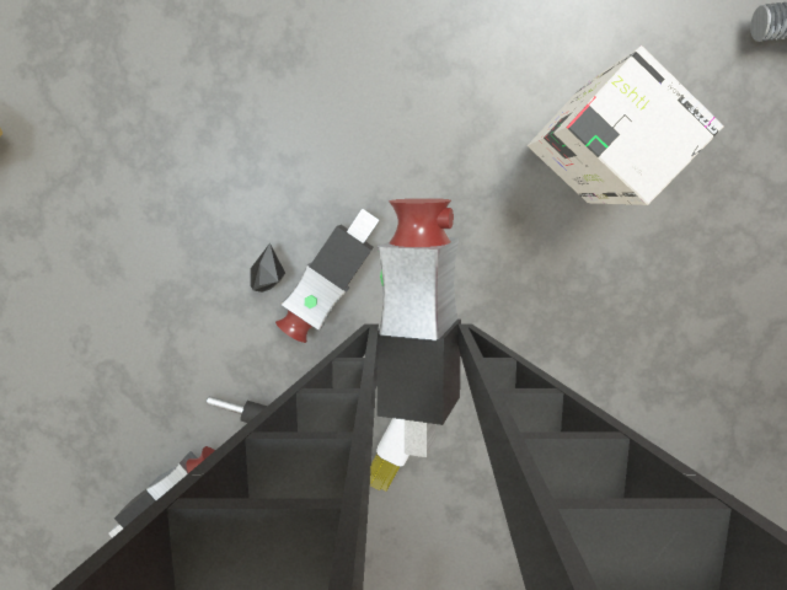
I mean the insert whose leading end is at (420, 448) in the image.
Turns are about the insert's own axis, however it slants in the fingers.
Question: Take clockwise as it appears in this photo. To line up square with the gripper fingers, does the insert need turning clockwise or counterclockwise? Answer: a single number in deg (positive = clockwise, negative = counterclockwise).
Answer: -19
